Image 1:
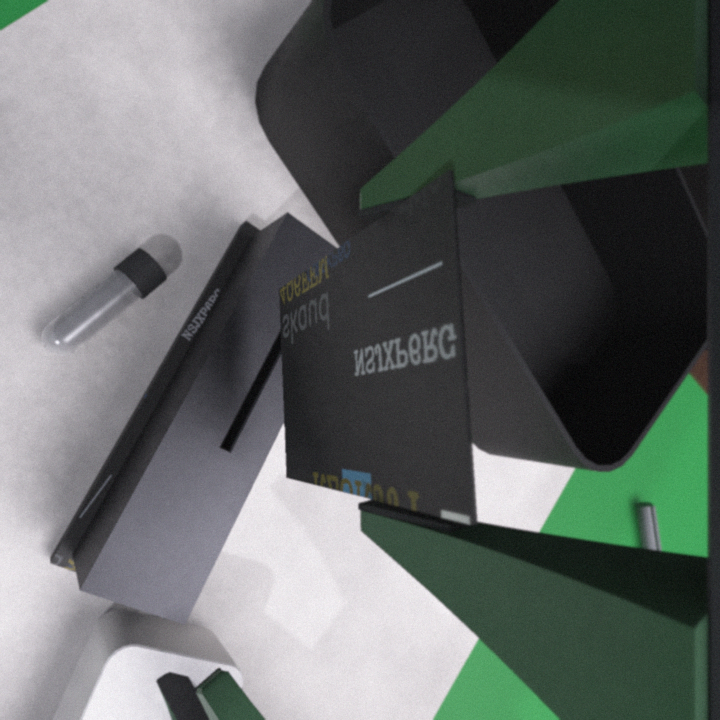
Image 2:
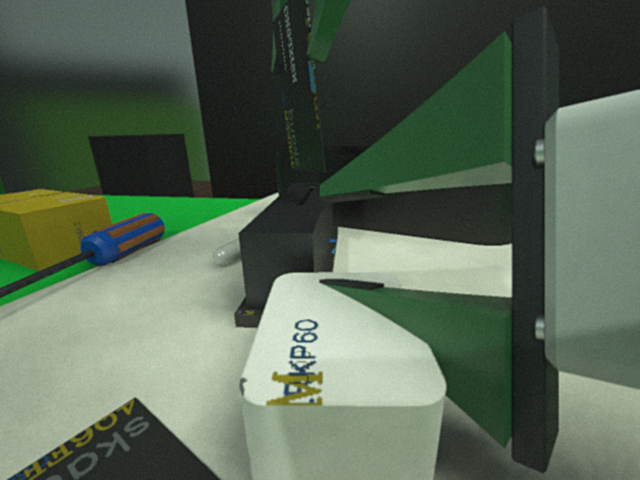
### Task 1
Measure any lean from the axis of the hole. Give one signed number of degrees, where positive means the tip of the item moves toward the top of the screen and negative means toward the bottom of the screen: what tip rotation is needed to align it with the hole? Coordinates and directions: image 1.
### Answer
4.1
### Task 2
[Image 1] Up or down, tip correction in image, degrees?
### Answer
Up 4.1°
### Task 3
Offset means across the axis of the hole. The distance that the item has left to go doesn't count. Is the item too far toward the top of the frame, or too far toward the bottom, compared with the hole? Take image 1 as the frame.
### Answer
Too far toward the bottom
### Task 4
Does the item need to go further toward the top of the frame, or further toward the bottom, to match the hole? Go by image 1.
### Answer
Further toward the top
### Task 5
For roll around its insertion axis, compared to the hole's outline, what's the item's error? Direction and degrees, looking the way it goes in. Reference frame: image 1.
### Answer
Counterclockwise 29.1°
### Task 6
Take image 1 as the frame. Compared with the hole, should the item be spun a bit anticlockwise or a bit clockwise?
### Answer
clockwise
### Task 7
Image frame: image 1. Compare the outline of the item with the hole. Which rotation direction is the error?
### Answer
Counterclockwise
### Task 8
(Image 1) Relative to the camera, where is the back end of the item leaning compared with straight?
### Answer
Toward the camera
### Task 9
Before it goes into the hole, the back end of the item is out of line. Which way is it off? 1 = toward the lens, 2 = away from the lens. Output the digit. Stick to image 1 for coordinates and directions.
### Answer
1
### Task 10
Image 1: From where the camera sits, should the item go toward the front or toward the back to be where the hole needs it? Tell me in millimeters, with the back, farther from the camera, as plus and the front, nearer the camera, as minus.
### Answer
+1.3 mm
